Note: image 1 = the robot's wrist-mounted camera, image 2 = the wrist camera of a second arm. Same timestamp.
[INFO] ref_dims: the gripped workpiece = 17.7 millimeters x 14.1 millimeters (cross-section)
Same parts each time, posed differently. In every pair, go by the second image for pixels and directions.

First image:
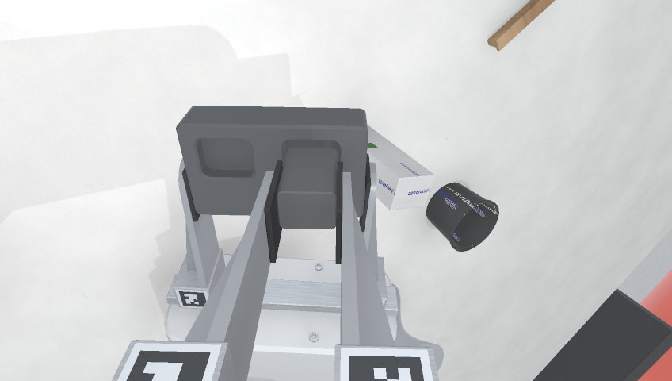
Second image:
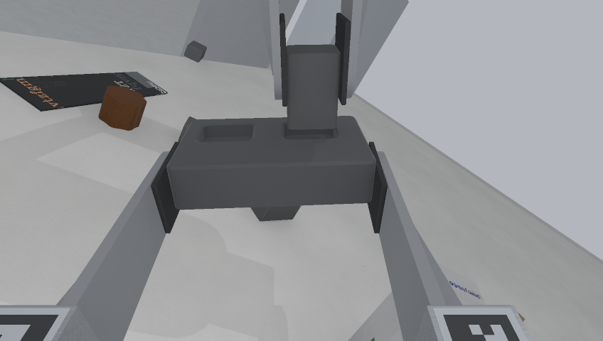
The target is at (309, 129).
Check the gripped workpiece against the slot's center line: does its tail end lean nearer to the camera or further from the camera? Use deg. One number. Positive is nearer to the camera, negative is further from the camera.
0
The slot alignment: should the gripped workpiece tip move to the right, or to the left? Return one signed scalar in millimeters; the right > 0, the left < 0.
-0.6
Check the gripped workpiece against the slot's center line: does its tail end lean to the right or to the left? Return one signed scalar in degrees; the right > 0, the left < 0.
0
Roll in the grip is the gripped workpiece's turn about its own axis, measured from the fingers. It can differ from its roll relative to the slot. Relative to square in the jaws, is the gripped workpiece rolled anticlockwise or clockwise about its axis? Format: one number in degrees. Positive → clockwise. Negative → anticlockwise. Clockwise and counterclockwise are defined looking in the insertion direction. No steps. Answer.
0
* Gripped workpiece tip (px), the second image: (311, 122)
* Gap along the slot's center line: 2.7 mm

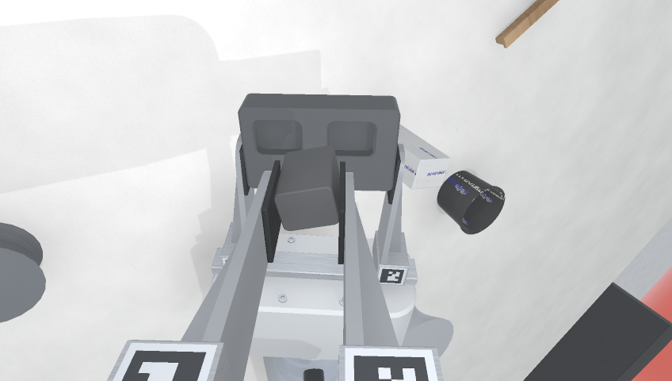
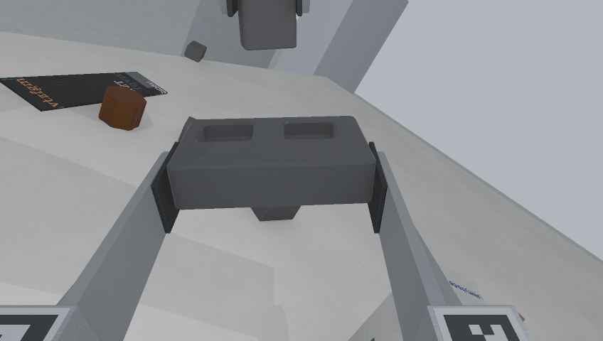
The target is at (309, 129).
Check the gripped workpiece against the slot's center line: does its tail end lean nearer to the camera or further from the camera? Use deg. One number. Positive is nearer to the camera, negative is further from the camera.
-2
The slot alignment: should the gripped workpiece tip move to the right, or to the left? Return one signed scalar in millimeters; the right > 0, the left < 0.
14.2
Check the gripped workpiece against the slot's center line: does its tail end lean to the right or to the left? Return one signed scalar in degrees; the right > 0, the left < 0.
0
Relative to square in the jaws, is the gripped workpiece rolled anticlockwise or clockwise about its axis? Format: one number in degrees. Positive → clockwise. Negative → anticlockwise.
-12
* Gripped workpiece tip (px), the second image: (268, 45)
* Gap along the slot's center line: 29.4 mm
